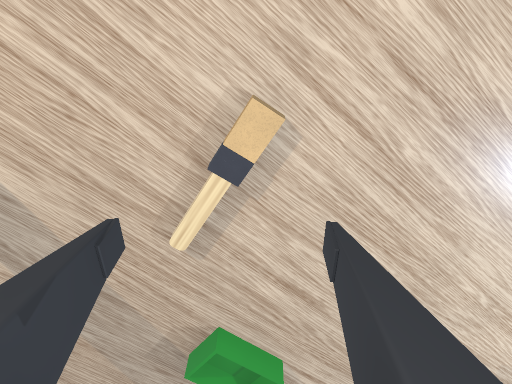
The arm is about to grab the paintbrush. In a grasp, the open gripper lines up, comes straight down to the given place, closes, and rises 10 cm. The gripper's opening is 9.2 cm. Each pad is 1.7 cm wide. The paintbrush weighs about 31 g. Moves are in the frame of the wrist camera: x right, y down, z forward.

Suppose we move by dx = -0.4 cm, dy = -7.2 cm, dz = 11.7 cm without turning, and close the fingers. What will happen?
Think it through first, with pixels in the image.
Open fingertips: [175, 125] and [288, 127]
Their height above the table: 0.7 cm
Way in: clear.
The fingers overlap it by 0.5 cm from their tips.
Width at the pads: 4.0 cm
Once gripped, the pads press on it about 5° from head-on.
Weight: about 31 g
Center of mass: [222, 176], 5.4 cm horizontally from the middle of where it's gripped
The pads can hold that.
Answer: It's held firmly, and lifts cleanly.
